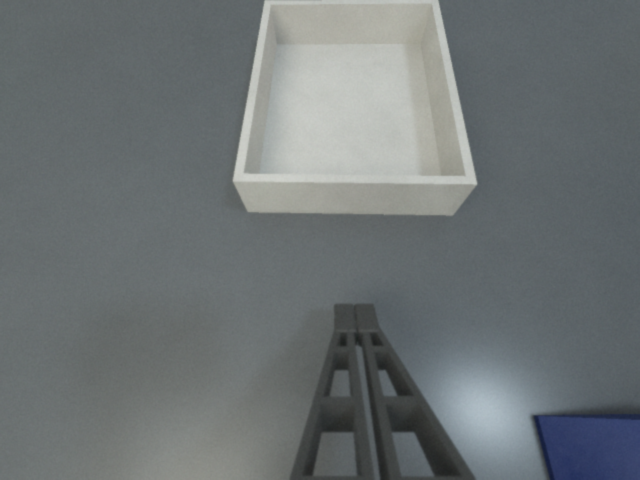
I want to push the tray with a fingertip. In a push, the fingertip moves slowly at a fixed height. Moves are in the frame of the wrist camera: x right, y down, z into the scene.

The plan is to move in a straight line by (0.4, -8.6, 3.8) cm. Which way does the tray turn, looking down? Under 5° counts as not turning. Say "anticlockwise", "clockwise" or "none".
none
